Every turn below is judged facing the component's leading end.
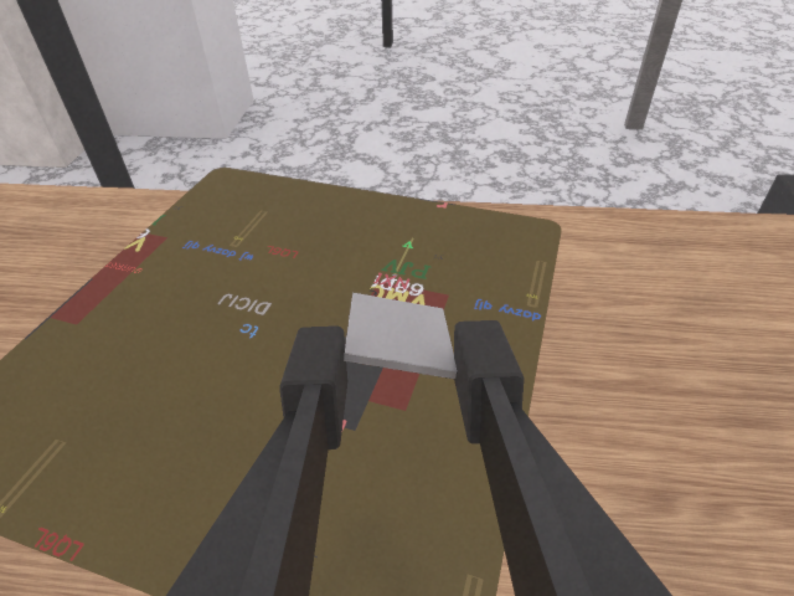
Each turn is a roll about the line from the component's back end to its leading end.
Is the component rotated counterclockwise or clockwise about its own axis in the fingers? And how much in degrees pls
counterclockwise, 13°
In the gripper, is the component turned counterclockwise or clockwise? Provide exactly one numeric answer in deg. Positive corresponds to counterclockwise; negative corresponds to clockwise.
13
